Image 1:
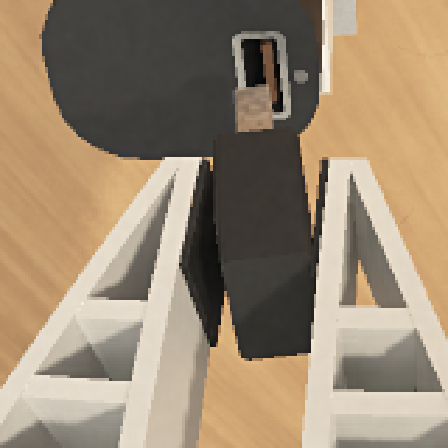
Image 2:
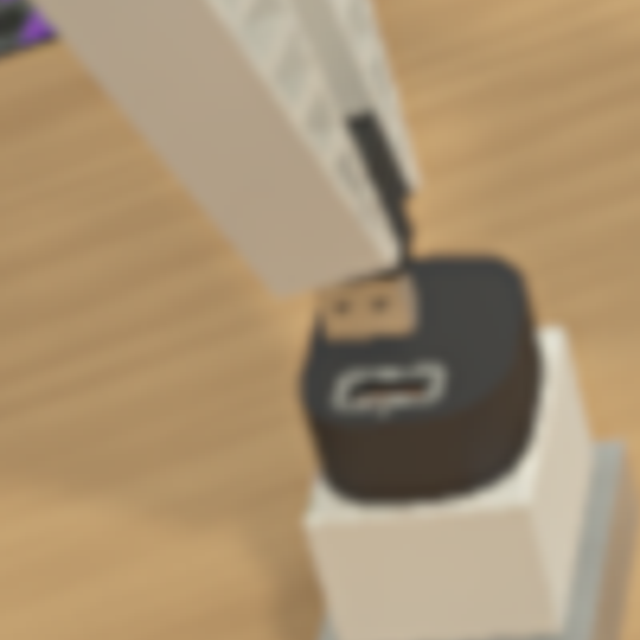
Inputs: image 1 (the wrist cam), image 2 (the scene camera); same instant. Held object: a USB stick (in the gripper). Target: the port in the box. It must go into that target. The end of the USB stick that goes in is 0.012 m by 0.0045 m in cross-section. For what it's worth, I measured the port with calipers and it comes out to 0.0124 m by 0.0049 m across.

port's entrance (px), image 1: (262, 76)
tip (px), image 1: (256, 124)
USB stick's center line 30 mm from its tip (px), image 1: (272, 293)
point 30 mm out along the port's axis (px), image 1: (243, 226)
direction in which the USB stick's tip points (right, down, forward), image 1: [-0.19, -0.62, 0.76]
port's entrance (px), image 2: (389, 387)
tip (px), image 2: (373, 323)
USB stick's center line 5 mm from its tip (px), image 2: (364, 297)
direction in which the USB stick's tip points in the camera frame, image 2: [0.16, 0.76, 0.63]
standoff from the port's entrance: 11.0 mm
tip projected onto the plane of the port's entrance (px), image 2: (390, 387)
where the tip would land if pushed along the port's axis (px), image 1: (262, 76)

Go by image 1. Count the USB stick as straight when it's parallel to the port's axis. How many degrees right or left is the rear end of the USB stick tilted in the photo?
7° right.

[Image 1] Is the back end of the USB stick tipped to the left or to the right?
right

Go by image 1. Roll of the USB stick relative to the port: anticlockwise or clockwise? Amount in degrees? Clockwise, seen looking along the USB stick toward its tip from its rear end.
0 degrees

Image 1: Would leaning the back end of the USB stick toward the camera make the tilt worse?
Yes

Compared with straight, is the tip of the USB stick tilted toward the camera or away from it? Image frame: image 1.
The tip is tilted 2° away from the camera.

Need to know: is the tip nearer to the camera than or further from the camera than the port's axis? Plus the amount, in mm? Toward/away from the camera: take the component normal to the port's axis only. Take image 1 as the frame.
nearer, 0.1 mm

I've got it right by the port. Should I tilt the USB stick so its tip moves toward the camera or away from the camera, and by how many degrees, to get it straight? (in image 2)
Tip toward the camera, 7°

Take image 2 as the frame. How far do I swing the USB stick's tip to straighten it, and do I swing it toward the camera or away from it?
7°, toward the camera
